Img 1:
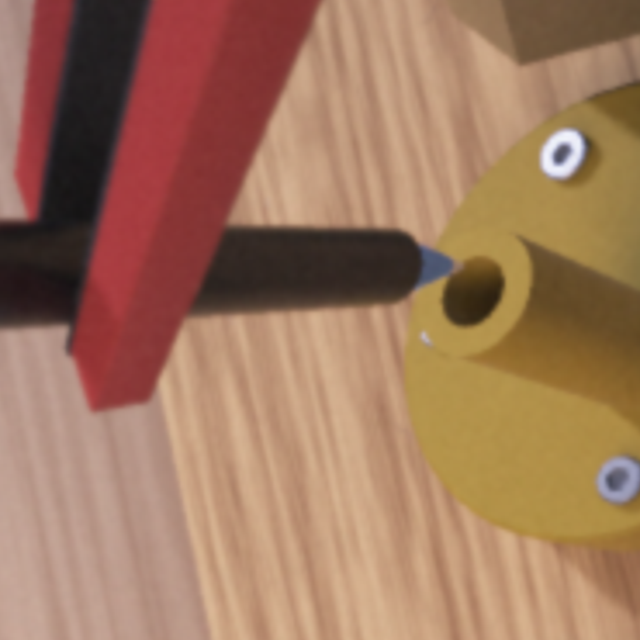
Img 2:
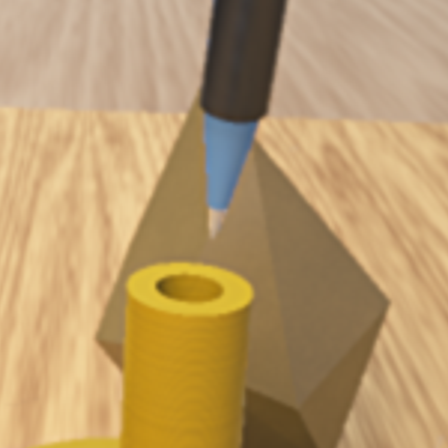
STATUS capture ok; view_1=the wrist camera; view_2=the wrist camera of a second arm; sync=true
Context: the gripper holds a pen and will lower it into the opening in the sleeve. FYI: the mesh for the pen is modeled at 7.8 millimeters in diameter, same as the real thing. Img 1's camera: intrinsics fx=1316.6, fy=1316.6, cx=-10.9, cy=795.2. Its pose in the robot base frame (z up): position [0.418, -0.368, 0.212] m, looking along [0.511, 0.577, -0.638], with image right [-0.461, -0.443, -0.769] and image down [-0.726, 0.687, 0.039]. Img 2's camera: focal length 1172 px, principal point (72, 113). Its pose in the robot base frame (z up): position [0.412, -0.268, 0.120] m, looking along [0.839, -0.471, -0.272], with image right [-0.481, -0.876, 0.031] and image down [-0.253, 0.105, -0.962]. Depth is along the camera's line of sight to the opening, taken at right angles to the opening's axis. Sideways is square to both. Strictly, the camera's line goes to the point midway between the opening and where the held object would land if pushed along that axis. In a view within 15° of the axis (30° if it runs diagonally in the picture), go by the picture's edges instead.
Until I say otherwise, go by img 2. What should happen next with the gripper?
Tilt the pen's back end 4 degrees left and 15 degrees farther from the camera, pivoting on its leading end. Shift the pen 2 mm left and 1 mm closer to the camera. Then slide it straight in.
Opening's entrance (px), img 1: (472, 292)
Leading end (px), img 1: (460, 265)
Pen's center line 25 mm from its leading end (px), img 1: (356, 268)
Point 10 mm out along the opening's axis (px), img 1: (426, 274)
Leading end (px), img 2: (213, 236)
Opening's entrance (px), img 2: (189, 287)
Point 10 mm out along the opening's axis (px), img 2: (194, 209)
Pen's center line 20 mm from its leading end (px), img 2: (236, 89)
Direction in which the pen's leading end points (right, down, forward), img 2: [-0.06, 0.85, 0.52]
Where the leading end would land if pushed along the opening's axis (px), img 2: (210, 287)
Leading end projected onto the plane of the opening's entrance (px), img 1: (489, 277)
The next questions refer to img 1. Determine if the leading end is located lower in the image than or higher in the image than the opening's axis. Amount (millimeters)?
2 mm higher
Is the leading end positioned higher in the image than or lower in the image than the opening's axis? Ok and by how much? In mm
2 mm higher
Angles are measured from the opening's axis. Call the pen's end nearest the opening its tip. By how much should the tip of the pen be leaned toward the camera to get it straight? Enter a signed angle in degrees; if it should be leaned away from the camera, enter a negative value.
13°
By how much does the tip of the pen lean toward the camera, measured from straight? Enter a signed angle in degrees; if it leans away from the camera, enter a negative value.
-13°
